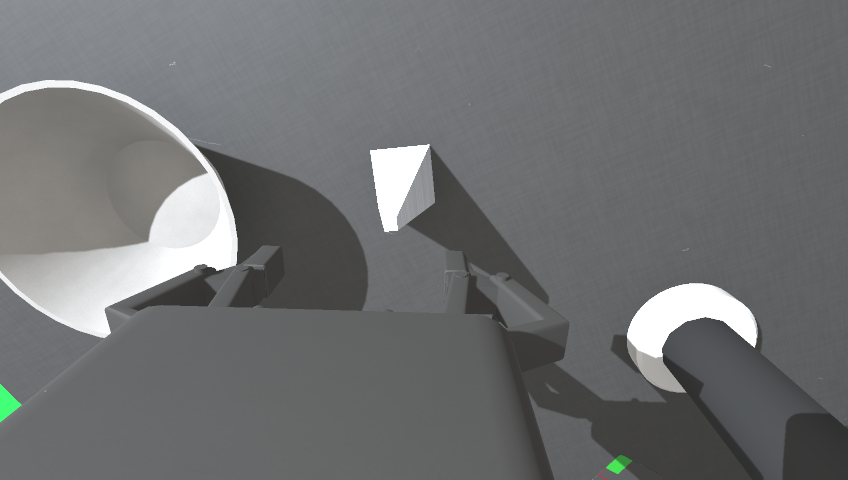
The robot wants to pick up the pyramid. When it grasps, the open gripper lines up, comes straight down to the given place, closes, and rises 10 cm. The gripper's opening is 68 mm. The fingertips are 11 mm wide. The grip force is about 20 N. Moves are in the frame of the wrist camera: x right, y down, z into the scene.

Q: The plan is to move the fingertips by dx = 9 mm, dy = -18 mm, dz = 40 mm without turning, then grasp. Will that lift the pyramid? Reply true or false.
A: true

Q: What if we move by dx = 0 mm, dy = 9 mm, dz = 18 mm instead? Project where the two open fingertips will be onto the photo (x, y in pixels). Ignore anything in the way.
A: [296, 277] and [440, 281]

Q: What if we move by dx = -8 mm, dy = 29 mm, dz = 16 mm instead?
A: [277, 322] and [423, 326]

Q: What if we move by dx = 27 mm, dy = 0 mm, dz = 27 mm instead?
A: [356, 258] and [494, 262]

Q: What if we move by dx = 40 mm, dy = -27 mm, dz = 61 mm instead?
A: [388, 208] and [507, 211]
